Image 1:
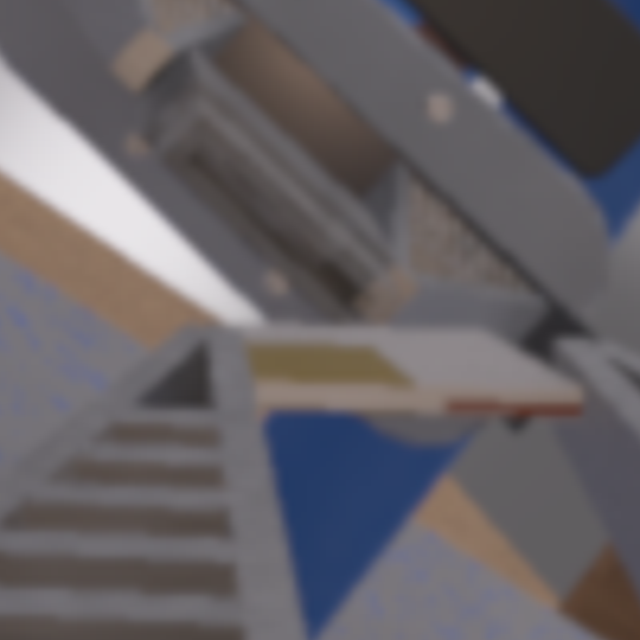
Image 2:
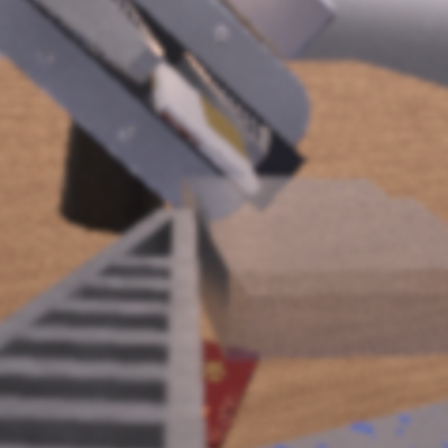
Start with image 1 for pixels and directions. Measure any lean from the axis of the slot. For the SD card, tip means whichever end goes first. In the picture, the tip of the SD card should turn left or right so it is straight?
right
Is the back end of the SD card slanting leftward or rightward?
It slants rightward.
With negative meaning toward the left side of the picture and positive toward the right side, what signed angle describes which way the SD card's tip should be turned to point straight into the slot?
+2.2°
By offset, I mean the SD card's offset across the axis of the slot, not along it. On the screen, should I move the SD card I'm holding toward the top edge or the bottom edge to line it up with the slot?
top
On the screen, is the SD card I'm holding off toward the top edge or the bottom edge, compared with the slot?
bottom
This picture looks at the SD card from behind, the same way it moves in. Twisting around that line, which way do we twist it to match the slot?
Clockwise.
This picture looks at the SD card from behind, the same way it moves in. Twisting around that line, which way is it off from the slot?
Counterclockwise.
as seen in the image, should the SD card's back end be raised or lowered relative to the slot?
it should be lowered.
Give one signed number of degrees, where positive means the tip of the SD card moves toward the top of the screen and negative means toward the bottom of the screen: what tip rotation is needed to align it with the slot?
7.8
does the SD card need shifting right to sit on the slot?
no
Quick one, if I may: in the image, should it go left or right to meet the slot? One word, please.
left
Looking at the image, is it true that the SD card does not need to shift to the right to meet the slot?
Yes
